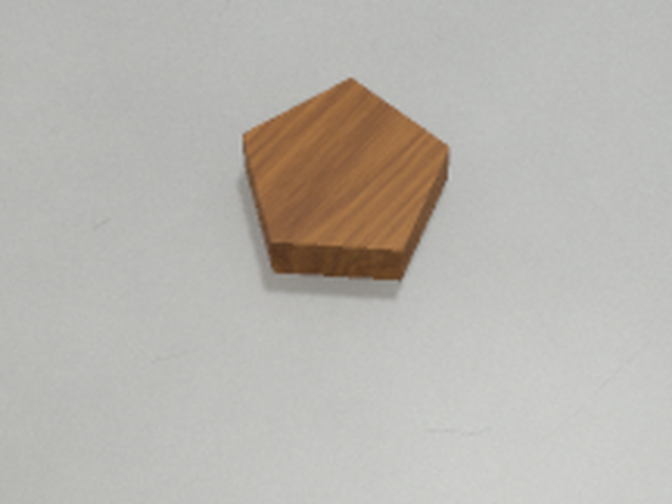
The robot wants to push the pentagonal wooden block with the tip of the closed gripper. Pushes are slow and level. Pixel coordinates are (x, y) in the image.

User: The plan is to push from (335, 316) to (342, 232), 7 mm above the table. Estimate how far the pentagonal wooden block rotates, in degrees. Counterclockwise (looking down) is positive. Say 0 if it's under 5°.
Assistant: 0
